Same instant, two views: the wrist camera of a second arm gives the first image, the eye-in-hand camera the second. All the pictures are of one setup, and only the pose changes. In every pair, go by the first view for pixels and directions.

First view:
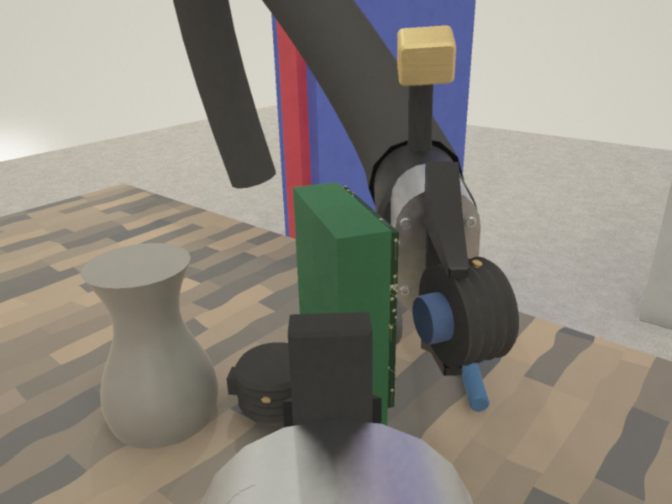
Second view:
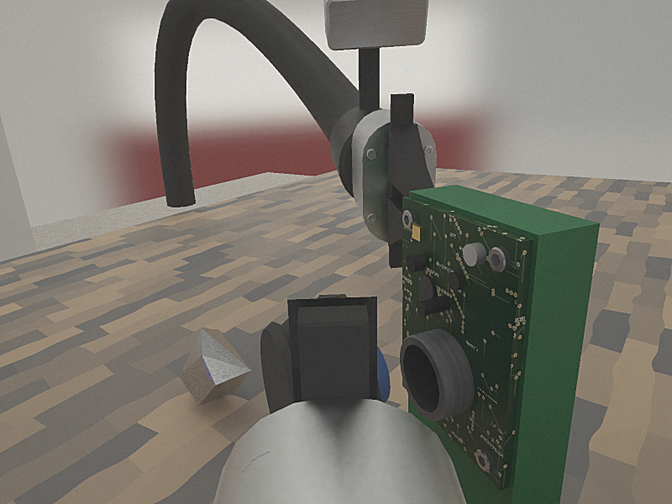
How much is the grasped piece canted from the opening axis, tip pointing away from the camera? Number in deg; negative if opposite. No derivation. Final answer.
0
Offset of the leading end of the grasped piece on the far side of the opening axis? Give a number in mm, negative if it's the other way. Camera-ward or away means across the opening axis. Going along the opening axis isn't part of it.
-7.0
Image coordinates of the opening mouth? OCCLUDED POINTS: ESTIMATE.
(390, 313)

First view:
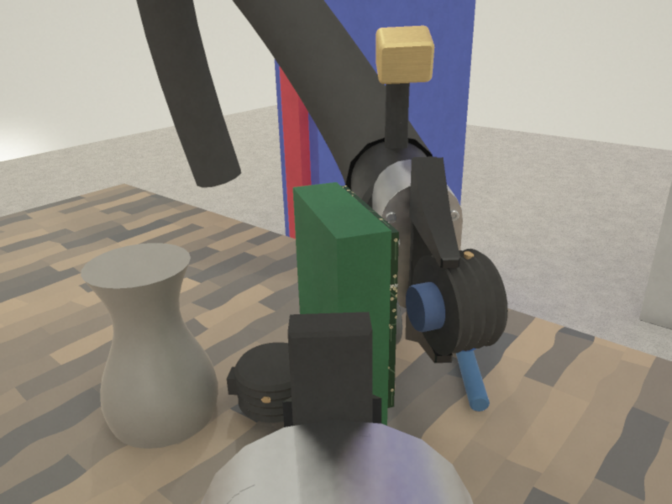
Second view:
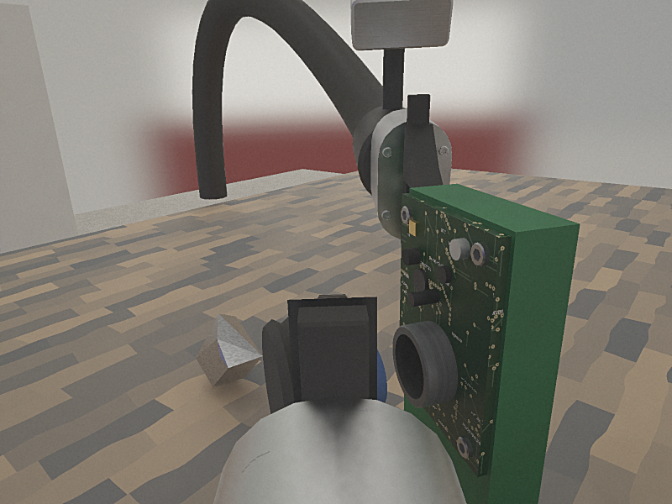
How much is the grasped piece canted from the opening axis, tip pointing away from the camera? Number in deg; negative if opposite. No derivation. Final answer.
0
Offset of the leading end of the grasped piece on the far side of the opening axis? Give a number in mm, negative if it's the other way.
-0.1
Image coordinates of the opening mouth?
(390, 313)

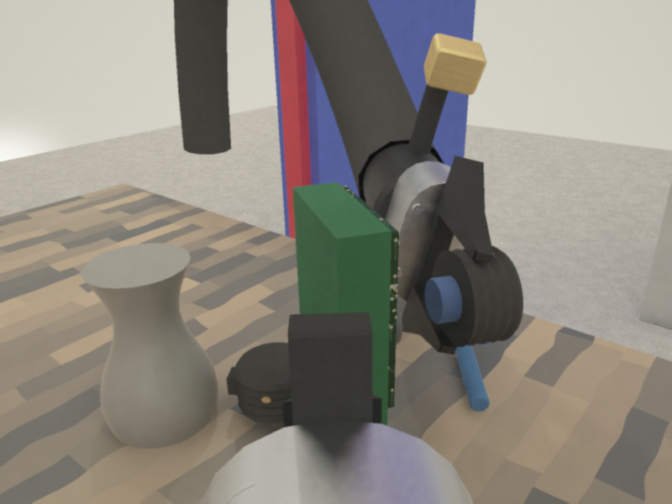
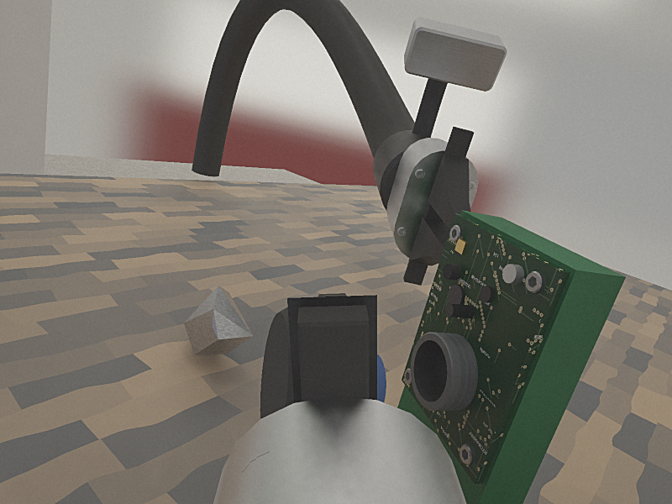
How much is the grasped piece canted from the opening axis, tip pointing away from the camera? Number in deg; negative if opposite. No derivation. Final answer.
2
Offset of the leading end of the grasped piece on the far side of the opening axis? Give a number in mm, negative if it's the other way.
5.5
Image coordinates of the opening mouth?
(390, 313)

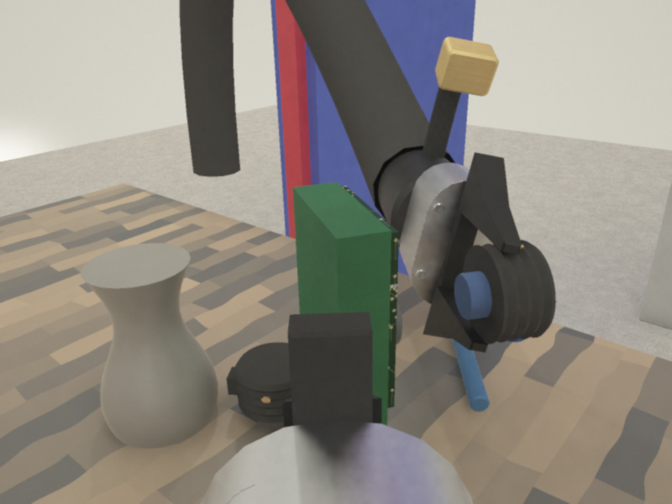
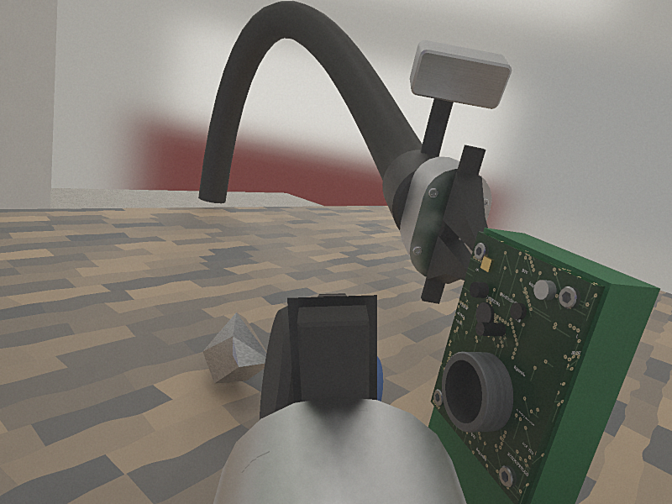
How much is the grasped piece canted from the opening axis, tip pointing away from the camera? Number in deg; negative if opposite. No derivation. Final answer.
7
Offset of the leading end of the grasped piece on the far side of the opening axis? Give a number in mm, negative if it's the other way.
-1.1
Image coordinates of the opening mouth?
(390, 313)

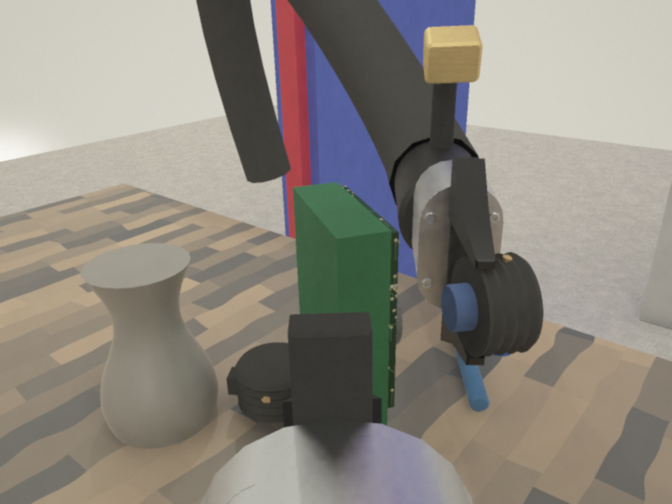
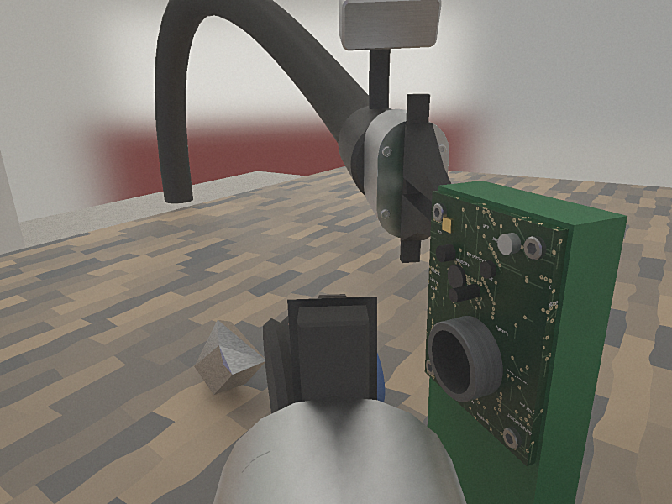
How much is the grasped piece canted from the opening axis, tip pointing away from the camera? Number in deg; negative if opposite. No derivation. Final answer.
7
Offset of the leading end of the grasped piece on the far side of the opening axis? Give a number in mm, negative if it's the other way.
-3.3
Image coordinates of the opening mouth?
(390, 313)

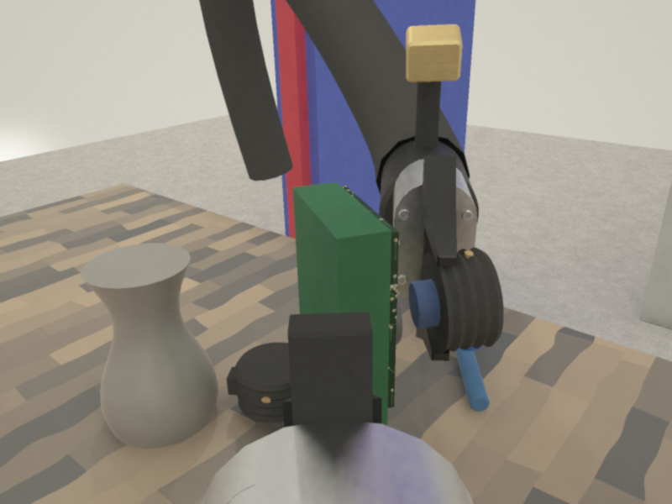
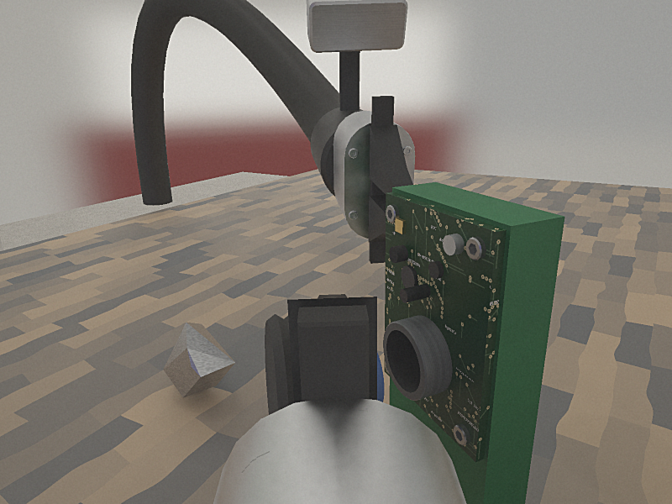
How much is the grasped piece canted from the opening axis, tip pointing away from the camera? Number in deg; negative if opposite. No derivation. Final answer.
11
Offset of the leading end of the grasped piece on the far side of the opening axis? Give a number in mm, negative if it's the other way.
2.6
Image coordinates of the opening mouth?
(390, 313)
